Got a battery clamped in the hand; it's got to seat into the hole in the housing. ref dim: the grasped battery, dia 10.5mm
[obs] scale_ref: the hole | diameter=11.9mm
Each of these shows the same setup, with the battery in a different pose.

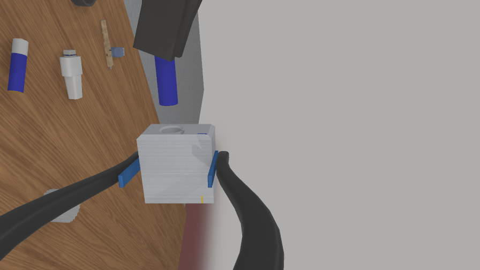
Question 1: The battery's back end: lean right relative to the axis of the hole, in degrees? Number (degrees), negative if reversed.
0
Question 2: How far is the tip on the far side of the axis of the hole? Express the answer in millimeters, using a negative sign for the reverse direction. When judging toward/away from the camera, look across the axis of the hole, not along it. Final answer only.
0
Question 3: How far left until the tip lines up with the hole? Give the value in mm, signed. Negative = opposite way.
0
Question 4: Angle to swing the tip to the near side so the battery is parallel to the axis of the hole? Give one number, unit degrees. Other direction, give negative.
0
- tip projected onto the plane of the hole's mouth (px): (171, 129)

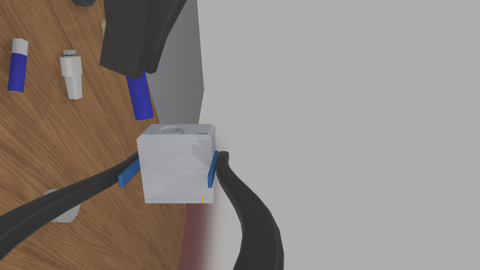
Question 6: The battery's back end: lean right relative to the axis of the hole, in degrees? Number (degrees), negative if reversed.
-4
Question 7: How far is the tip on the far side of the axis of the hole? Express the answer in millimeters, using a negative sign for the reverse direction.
5
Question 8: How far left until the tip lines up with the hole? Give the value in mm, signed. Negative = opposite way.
-14
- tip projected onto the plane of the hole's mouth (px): (146, 129)

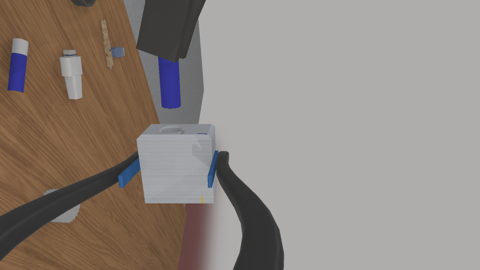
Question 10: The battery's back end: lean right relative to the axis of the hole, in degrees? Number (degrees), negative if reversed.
1
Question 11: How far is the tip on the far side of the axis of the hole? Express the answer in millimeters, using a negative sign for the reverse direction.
-4
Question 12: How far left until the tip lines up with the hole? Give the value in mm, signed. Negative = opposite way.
1
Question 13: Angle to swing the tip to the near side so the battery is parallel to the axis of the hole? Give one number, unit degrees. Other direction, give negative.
1
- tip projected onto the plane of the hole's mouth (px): (173, 131)

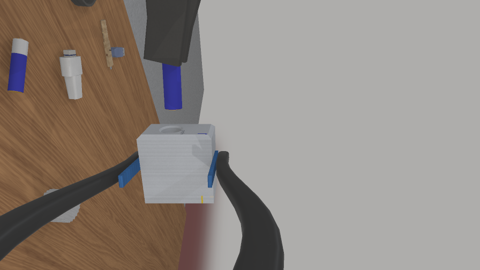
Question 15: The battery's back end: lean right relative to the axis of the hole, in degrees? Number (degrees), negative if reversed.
2
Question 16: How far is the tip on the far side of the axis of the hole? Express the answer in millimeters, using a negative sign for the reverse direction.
9
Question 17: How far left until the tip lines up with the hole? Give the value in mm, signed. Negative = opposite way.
2
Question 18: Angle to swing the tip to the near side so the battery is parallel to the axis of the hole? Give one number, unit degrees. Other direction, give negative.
-6
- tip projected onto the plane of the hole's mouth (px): (174, 124)

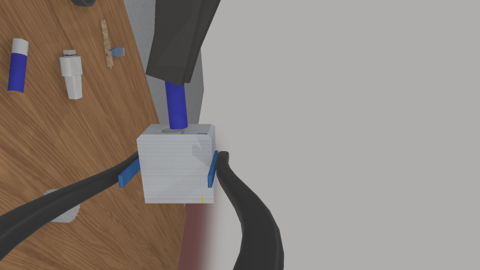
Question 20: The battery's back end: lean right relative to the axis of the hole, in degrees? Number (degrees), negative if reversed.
-1
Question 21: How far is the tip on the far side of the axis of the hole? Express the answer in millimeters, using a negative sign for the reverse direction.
-1
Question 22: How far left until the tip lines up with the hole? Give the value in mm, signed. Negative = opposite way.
5
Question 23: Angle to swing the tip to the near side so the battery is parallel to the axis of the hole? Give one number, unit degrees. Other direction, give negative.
-6
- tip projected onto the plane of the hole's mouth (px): (179, 129)

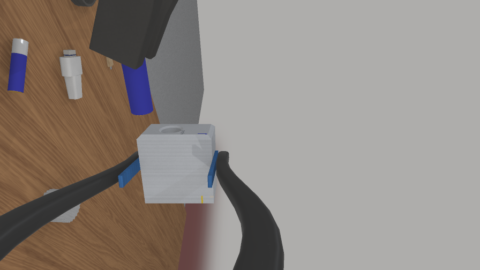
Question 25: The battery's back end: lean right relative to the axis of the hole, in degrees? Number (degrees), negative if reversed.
-2
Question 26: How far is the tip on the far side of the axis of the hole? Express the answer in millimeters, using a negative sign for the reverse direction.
-20
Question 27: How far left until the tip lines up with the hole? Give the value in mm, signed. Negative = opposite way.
-14
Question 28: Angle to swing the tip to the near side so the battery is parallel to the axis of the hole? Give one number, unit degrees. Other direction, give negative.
8
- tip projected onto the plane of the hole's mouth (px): (146, 143)

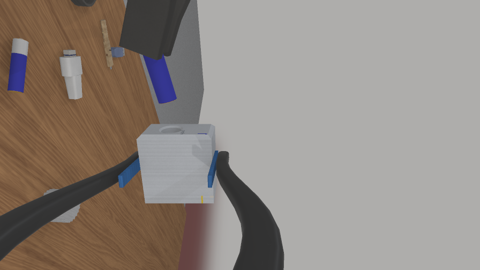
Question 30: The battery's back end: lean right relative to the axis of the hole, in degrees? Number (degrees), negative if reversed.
-12
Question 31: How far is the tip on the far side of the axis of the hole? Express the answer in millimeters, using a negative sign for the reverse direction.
0
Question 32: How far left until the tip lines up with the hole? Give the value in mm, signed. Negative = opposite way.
0
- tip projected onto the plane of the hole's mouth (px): (170, 129)

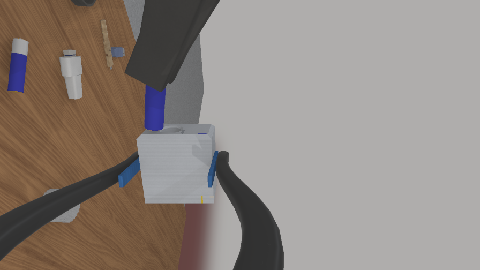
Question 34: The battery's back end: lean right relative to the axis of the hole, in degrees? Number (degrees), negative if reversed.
8
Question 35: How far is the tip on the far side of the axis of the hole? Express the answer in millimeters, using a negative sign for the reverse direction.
-3
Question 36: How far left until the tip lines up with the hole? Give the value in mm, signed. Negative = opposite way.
-9
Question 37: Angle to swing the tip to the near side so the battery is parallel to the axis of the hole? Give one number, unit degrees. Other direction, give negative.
4
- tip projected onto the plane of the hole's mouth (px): (154, 132)
